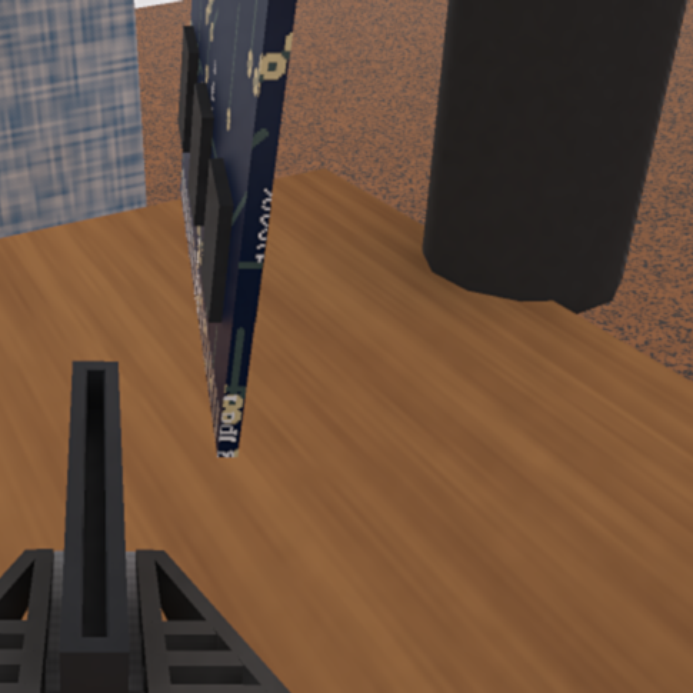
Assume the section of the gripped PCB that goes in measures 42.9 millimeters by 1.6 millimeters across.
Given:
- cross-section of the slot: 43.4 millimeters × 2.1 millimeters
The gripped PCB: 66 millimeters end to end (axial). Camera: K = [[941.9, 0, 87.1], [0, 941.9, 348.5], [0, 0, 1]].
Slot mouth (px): [95, 476]
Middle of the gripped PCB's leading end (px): [203, 300]
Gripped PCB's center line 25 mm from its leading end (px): [225, 45]
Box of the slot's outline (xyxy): [81, 368, 107, 635]
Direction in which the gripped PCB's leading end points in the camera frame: [0.01, 0.78, 0.62]
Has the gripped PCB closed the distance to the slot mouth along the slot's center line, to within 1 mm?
No
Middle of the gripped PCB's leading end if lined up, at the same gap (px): [95, 314]
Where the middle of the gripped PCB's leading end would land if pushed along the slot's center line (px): [192, 459]
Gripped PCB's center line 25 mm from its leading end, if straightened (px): [221, 32]
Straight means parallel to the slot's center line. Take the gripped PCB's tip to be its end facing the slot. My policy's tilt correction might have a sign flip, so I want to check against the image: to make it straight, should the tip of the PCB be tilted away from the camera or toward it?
The tip should be tilted toward the camera.
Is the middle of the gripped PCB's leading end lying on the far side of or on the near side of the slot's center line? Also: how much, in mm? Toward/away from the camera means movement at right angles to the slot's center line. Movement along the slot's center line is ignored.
Far side, 3.7 mm
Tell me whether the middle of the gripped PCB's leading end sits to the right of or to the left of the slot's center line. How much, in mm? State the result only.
Right, 10.2 mm
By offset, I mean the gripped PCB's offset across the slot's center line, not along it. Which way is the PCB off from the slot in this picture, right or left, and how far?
Right, 10.2 mm
